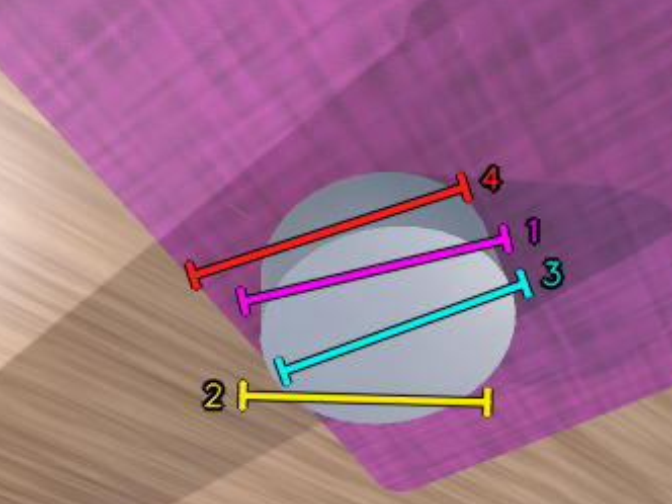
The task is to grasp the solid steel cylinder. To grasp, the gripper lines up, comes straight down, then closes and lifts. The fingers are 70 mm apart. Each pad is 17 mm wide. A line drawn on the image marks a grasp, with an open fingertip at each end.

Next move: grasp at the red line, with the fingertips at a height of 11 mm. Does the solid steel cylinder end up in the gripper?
No.
